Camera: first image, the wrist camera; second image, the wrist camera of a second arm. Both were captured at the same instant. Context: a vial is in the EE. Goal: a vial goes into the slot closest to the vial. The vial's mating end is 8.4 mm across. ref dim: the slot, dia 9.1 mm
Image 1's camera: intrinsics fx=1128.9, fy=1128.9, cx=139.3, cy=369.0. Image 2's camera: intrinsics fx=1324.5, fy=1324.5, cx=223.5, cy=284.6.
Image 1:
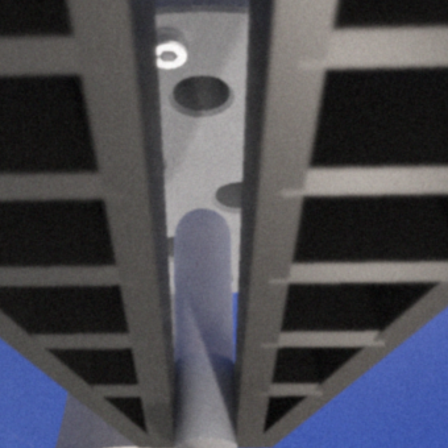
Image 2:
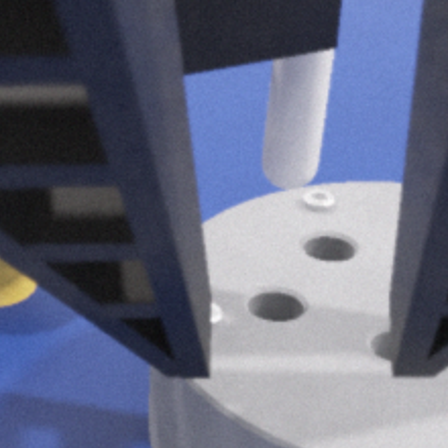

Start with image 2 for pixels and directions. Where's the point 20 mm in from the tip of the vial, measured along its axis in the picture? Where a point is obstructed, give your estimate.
(302, 63)

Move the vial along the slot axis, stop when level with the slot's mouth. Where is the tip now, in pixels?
(276, 303)

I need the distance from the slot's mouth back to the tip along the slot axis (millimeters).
21 mm

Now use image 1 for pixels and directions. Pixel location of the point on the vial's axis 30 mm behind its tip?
(204, 399)

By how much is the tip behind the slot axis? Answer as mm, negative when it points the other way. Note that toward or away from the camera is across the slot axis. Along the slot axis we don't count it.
0

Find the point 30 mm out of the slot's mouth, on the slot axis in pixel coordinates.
(202, 263)

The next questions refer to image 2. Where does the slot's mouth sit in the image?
(276, 303)

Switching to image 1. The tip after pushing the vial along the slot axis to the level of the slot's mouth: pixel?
(201, 97)

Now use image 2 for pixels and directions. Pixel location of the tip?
(286, 186)

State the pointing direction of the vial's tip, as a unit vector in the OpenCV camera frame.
[-0.09, 0.85, 0.53]

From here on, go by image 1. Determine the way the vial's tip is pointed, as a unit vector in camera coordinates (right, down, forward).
[0.01, -0.93, 0.38]

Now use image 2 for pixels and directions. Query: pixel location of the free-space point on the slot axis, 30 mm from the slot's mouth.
(291, 134)

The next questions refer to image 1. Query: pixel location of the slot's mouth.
(201, 96)

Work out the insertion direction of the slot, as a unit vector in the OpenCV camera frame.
[0.02, -0.91, 0.41]

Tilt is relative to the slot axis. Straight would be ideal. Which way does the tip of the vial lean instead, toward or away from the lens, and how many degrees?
Toward the lens, 2°

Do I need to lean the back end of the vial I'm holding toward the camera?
Yes.

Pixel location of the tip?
(202, 212)
